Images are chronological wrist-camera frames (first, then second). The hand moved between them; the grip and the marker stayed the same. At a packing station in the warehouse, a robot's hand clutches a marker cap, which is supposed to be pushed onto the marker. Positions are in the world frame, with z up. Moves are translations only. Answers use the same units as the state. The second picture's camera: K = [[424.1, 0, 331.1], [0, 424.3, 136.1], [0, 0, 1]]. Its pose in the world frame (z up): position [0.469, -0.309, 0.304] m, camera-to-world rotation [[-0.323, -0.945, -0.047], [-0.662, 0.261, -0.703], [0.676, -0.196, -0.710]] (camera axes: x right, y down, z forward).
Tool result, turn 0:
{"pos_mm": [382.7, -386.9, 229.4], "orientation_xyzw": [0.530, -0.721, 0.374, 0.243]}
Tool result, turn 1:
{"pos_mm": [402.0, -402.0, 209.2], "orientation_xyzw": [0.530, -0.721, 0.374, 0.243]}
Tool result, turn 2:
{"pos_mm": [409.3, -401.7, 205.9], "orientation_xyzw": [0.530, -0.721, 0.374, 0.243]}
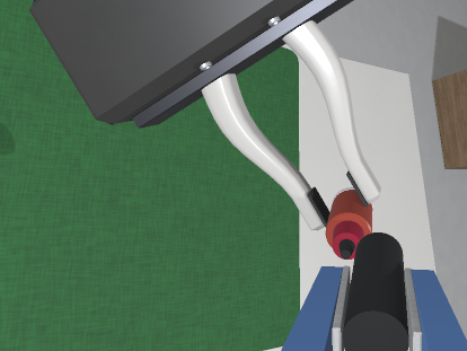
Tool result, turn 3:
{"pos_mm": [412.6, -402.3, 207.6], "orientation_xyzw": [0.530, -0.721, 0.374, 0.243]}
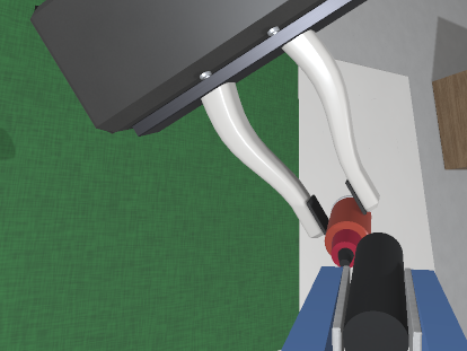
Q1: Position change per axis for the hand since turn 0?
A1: [29.9, -15.4, -21.8]
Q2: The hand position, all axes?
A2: [412.6, -402.3, 207.6]
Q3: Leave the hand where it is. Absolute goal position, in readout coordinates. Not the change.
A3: [412.6, -402.3, 207.6]
